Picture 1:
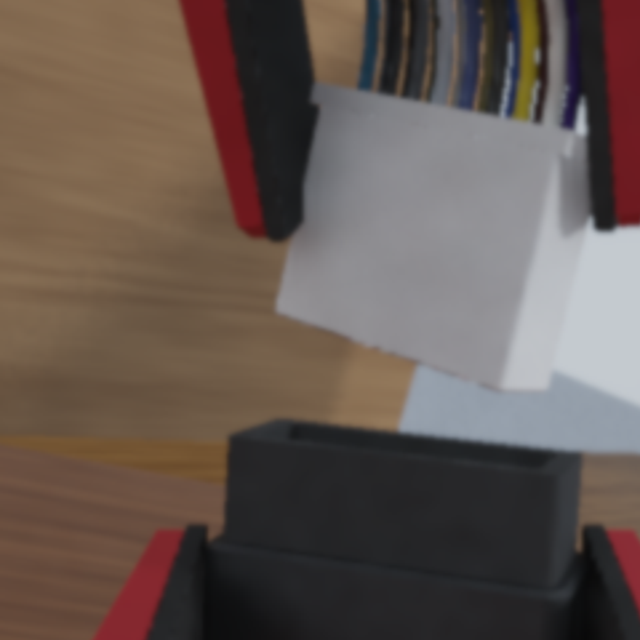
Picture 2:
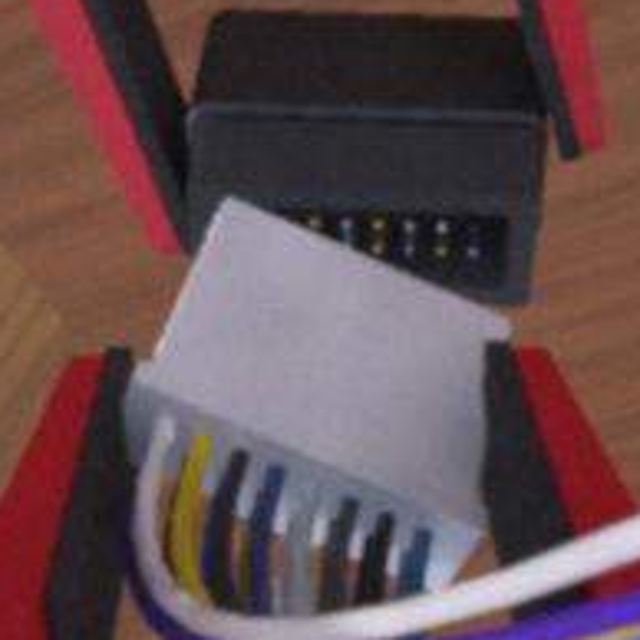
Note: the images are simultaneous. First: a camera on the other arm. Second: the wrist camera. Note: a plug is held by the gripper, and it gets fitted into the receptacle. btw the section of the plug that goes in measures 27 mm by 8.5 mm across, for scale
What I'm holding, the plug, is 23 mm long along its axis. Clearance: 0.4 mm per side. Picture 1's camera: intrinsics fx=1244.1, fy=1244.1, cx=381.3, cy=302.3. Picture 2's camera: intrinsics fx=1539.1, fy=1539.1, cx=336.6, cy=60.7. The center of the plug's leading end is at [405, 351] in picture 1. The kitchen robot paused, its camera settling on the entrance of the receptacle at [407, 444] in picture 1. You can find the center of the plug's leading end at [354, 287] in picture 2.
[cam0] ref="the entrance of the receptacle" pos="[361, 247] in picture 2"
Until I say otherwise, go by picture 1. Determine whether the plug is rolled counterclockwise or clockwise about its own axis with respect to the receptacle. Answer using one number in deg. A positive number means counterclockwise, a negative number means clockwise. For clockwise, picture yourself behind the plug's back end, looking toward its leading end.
-20
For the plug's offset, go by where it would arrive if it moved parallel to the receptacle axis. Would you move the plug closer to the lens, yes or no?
No
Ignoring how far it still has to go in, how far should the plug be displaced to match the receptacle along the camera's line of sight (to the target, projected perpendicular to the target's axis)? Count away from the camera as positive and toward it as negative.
+4 mm
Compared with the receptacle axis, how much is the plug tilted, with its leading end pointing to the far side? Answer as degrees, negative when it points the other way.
3
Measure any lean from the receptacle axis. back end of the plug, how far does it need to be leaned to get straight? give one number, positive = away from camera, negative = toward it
+3°
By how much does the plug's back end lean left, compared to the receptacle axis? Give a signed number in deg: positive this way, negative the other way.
-9
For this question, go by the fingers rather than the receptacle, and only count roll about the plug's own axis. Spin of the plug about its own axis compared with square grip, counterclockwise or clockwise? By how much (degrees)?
clockwise, 20°
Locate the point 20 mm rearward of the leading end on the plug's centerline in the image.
[454, 140]
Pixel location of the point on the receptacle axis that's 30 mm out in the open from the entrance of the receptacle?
[427, 132]
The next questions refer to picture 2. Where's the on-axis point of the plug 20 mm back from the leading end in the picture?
[297, 463]
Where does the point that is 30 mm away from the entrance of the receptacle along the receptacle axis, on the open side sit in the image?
[345, 507]
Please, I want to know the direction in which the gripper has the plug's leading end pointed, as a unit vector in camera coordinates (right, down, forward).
[0.22, -0.56, 0.80]
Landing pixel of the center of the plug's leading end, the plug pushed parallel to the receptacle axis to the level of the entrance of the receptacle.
[358, 217]
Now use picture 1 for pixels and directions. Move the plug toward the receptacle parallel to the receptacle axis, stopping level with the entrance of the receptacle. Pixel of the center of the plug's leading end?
[398, 450]
